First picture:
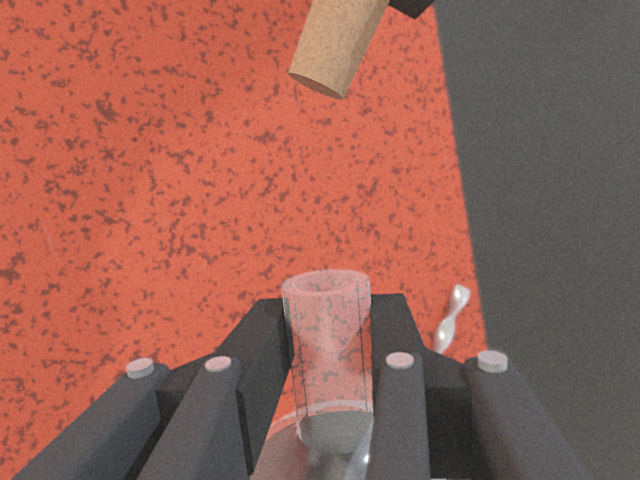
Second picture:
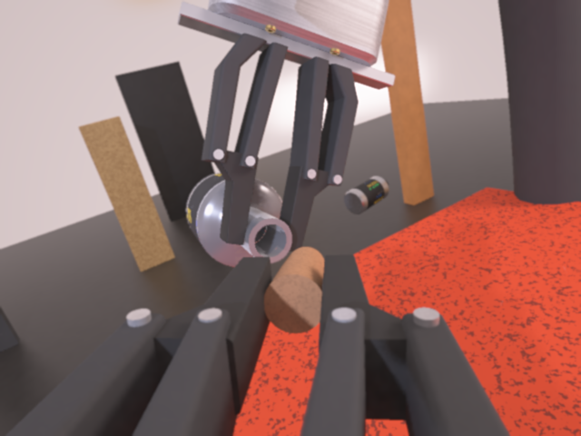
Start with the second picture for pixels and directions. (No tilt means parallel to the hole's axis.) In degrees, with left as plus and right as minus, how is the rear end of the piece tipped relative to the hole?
+28°
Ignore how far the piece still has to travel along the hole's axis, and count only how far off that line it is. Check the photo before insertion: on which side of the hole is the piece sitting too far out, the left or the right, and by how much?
The left, 1.9 mm
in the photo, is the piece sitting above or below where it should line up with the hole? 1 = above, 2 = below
1
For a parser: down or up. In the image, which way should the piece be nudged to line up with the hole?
down
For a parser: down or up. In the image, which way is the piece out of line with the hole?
up
